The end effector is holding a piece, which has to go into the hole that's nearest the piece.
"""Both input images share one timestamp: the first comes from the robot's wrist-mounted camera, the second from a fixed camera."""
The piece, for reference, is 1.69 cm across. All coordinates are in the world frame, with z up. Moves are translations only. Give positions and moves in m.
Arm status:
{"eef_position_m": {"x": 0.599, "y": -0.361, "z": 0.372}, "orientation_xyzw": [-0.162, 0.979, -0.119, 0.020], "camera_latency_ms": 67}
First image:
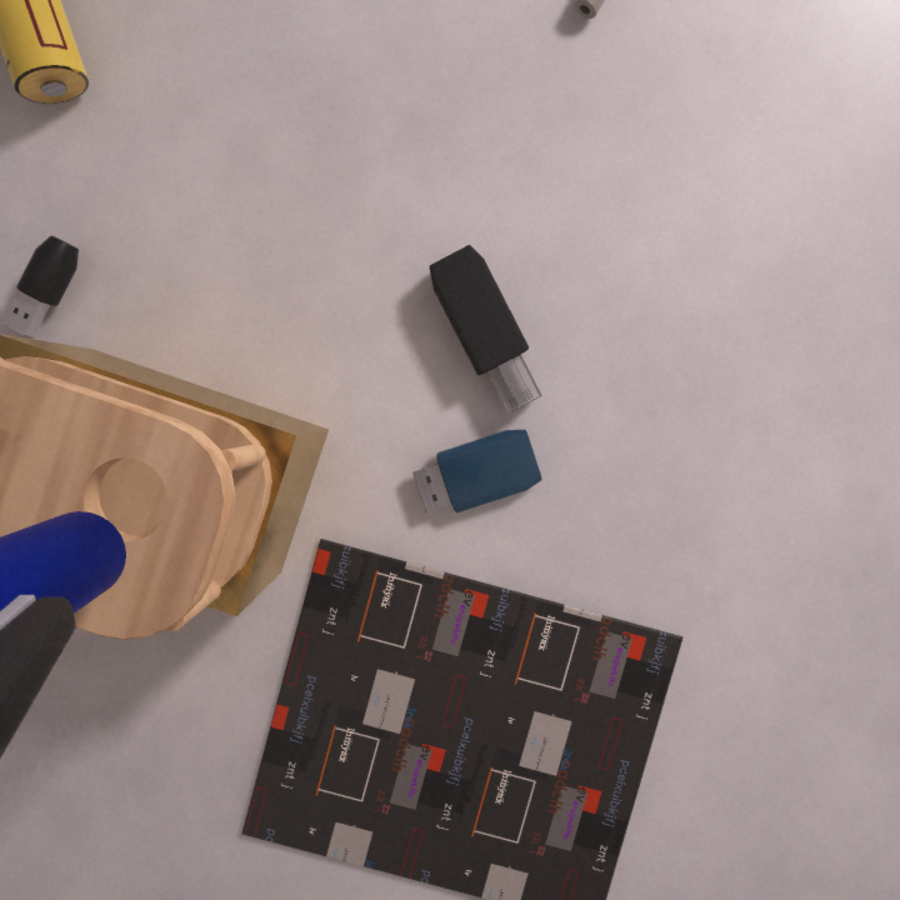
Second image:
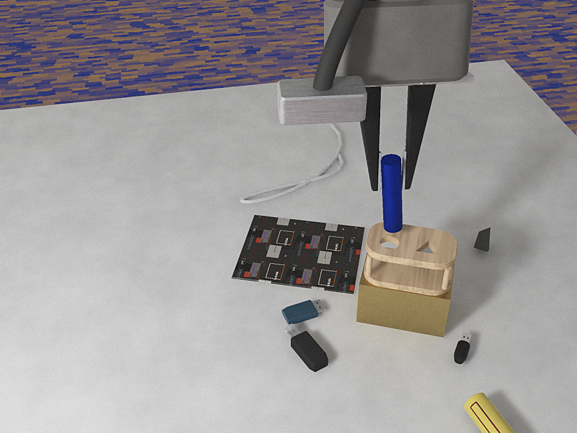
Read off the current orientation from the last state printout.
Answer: [-0.162, 0.979, -0.119, 0.020]
